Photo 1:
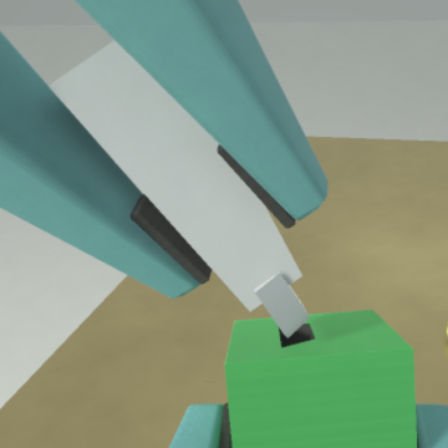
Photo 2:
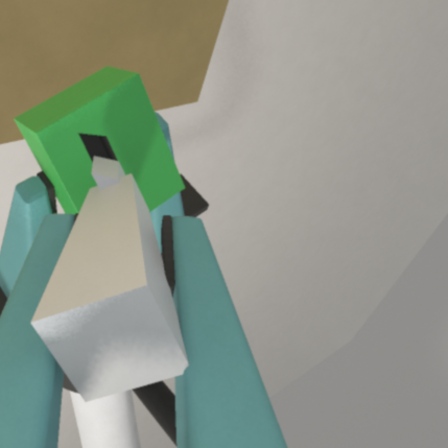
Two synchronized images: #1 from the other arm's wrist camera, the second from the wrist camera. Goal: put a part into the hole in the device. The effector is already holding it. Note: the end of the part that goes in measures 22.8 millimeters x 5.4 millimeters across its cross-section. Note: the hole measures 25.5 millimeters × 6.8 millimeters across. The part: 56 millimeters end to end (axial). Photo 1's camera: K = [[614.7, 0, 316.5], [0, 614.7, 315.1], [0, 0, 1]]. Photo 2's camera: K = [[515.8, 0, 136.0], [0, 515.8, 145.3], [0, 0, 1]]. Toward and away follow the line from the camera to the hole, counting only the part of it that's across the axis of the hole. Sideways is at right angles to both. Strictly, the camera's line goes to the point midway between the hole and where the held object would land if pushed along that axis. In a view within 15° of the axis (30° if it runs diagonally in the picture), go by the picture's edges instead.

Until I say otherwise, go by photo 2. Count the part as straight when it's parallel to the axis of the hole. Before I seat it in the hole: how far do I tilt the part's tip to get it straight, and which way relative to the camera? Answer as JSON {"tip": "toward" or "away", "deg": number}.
{"tip": "toward", "deg": 16}
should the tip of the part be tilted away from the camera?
no
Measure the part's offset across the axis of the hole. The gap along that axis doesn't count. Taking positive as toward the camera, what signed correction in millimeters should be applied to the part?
+5 mm
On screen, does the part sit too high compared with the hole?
No
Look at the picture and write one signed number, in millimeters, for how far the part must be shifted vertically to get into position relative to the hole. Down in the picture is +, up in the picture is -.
-3 mm
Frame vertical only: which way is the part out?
Toward the bottom
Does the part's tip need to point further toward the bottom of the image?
Yes
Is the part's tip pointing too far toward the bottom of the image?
No
